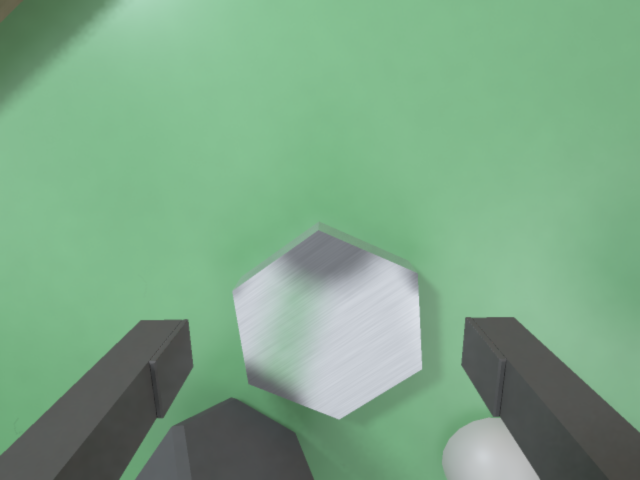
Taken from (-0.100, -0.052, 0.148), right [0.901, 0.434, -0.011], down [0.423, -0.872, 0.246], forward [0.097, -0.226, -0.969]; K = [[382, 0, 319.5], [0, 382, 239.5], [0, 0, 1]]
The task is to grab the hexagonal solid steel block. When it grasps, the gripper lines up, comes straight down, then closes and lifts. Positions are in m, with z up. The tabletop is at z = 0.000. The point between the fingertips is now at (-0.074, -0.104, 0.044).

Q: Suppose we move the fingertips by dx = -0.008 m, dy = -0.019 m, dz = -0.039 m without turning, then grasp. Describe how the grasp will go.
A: A finger hits the hexagonal solid steel block on the way in.

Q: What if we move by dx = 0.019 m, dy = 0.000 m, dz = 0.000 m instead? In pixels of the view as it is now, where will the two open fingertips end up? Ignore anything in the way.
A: (247, 366) and (515, 365)

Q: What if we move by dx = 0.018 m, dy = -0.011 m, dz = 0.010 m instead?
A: (224, 416) and (509, 415)
